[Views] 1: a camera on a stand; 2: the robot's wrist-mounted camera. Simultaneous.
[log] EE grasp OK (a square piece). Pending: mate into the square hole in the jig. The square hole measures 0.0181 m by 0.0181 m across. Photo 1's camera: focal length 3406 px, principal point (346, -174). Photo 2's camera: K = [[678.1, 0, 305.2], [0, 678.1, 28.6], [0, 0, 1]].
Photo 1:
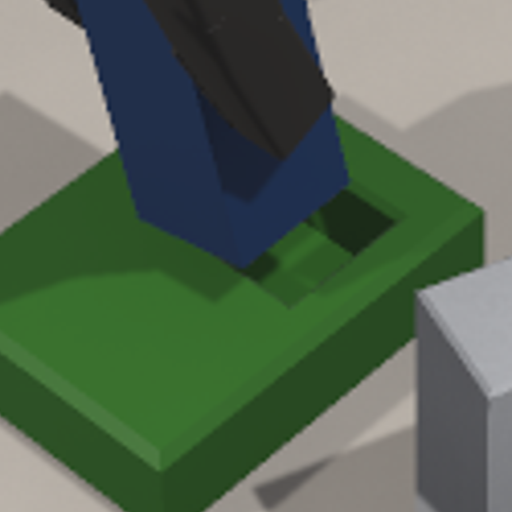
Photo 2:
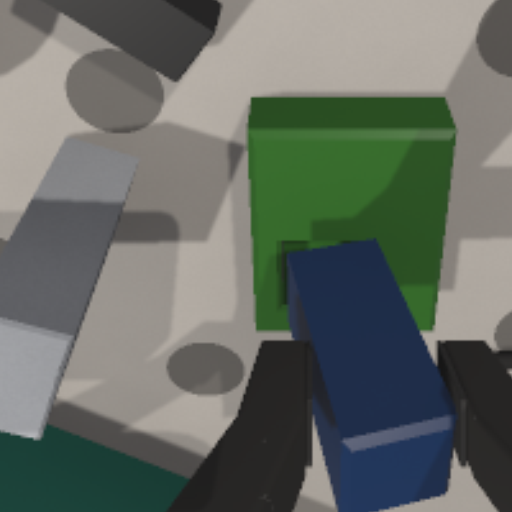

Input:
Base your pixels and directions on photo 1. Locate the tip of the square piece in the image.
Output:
(246, 209)
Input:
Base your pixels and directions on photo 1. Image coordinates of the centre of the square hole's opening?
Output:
(288, 219)
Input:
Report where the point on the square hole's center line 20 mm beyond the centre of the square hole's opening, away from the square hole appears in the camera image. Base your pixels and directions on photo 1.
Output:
(283, 95)
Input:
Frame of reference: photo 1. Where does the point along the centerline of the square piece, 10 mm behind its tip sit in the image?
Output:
(227, 139)
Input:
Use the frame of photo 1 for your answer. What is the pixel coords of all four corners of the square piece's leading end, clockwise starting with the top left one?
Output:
(154, 224), (247, 153), (338, 193), (245, 267)
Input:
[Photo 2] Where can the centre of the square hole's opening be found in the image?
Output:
(324, 276)
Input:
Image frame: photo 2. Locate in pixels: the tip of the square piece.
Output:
(330, 276)
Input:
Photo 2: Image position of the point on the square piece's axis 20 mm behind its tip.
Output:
(359, 359)
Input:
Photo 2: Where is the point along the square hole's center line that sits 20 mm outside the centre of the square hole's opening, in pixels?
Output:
(327, 359)
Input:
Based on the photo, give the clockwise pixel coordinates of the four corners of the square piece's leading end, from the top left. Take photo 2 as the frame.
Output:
(292, 252), (368, 239), (365, 298), (292, 311)
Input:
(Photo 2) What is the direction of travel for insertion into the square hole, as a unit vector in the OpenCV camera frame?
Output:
[0.00, -0.43, 0.90]
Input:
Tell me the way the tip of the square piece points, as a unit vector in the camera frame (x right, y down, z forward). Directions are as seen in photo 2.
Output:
[-0.23, -0.40, 0.89]
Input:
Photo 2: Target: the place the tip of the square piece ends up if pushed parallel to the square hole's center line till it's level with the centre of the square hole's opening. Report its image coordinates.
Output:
(329, 255)
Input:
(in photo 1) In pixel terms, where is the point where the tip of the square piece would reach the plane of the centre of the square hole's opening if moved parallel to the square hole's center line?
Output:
(247, 243)
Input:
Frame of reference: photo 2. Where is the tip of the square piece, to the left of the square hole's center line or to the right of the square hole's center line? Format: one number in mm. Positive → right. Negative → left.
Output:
1.1
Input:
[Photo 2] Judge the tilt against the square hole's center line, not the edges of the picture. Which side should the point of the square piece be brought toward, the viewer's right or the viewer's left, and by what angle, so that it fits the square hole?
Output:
The viewer's right, 13°
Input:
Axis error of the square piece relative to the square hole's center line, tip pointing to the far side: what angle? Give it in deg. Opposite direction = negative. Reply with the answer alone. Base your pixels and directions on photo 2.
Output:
1
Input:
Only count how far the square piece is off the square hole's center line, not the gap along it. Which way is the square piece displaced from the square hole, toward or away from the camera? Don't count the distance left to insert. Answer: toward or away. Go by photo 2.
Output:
toward
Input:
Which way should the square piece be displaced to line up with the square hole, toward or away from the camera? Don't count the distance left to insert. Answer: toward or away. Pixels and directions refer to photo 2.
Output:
away
